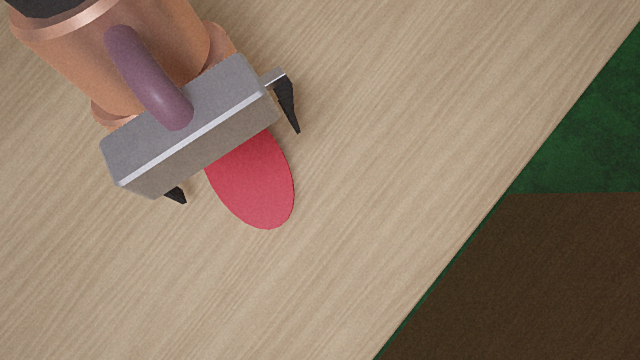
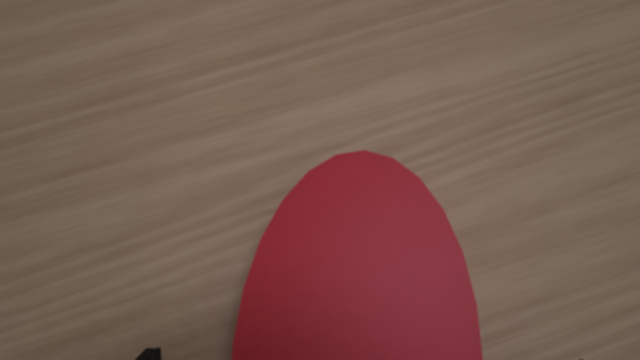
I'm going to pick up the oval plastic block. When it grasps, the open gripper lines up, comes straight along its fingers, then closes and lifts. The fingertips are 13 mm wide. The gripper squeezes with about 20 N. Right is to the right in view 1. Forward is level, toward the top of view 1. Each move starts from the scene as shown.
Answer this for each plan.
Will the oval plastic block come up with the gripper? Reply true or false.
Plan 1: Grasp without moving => true
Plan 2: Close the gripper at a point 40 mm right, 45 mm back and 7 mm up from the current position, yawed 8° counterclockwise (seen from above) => false
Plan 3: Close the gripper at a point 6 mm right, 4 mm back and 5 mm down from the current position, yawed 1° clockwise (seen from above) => true
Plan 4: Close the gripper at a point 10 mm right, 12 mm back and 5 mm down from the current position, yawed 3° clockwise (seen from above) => true
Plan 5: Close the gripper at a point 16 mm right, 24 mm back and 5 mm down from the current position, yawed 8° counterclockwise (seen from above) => true
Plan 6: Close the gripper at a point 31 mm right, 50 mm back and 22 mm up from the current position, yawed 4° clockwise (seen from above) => false
